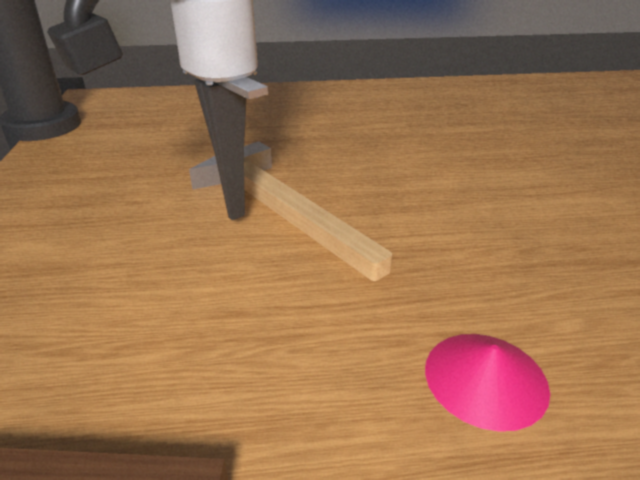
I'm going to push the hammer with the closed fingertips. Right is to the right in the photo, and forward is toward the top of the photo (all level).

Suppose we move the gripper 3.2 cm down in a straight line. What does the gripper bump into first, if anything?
The table
